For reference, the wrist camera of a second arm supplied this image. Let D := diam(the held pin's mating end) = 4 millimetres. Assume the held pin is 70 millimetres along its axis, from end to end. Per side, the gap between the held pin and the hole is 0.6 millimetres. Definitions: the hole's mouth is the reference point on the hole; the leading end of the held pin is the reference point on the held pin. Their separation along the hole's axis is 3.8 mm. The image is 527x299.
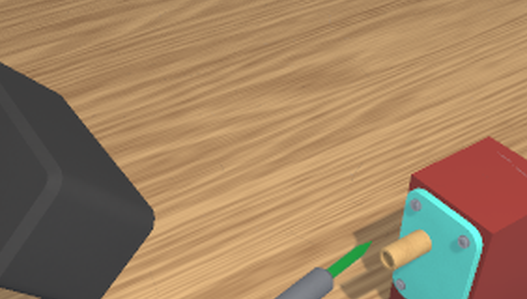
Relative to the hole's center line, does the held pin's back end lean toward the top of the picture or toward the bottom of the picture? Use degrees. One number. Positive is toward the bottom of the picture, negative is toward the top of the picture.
9
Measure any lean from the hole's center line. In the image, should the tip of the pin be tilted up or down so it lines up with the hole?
down
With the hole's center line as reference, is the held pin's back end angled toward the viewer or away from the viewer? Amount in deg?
6° toward
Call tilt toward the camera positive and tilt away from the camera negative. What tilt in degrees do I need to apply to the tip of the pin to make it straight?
+6°
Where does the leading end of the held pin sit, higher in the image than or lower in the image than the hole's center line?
Higher
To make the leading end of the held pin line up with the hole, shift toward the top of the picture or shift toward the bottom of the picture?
Down
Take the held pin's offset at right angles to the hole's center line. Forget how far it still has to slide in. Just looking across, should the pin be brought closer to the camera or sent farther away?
farther away
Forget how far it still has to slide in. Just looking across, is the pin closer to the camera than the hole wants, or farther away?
closer
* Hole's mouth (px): (386,259)
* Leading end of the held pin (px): (371,241)
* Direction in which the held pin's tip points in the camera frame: [0.73, -0.52, 0.44]
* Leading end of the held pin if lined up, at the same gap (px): (378,264)
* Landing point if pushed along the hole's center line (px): (379,237)
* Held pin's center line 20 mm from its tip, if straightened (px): (324,265)
